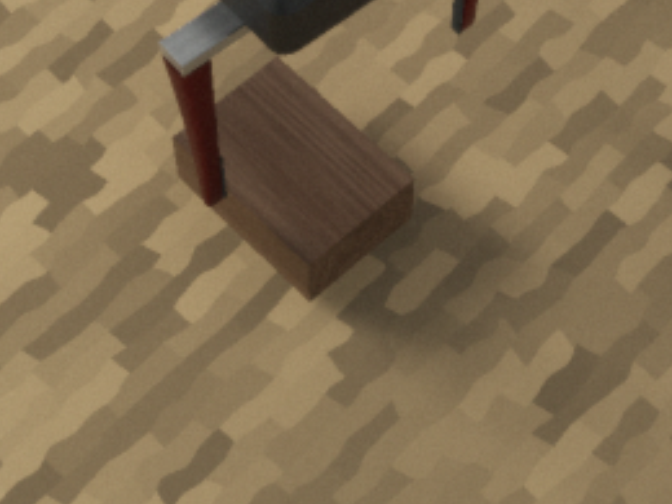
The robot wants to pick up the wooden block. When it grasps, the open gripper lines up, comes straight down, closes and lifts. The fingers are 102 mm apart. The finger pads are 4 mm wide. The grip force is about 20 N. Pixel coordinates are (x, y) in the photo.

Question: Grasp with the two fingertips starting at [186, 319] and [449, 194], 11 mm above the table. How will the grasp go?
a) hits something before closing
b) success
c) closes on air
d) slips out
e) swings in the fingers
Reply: d
